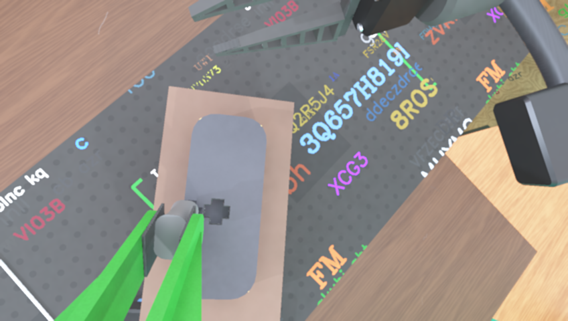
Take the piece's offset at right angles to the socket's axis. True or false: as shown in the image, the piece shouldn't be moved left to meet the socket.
True

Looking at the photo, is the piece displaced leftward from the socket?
Yes

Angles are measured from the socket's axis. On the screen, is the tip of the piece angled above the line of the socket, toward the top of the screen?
Yes

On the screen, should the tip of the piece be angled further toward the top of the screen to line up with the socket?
No

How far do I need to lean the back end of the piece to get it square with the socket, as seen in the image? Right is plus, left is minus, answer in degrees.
7°

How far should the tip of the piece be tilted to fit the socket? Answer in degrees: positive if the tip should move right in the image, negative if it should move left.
-7°
